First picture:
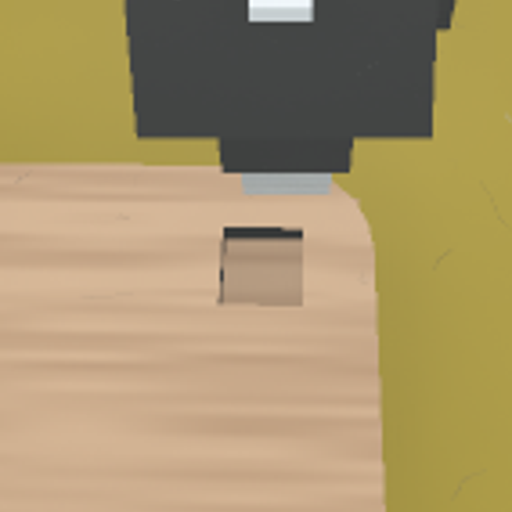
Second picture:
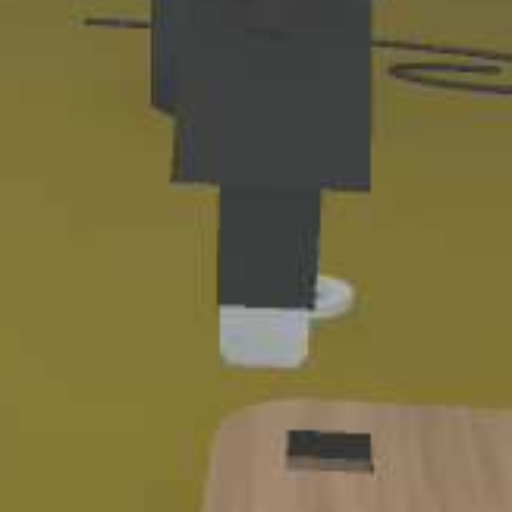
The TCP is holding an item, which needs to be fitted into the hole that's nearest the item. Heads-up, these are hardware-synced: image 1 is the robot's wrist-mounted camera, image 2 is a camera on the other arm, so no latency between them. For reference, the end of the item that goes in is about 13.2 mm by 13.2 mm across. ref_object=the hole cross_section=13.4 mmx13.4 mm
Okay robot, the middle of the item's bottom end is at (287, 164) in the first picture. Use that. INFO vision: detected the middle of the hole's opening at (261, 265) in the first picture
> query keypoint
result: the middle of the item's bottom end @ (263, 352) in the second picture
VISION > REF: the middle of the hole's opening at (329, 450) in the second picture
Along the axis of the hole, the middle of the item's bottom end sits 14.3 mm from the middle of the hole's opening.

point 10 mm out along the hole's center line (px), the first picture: (259, 241)
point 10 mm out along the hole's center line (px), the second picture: (333, 393)
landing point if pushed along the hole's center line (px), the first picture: (288, 204)
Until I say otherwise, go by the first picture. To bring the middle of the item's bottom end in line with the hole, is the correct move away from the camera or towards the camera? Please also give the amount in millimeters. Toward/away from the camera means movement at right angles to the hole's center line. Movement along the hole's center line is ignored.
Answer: towards, 11 mm
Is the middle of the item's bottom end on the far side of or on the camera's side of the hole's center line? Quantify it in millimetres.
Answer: far side, 11 mm
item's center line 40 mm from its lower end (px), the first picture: (283, 9)
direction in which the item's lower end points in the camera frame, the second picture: [-0.05, 0.90, 0.44]
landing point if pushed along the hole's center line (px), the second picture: (259, 435)
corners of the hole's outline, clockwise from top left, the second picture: (287, 429), (370, 433), (373, 473), (285, 468)
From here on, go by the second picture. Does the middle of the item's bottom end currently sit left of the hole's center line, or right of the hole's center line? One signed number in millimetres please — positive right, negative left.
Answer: -11
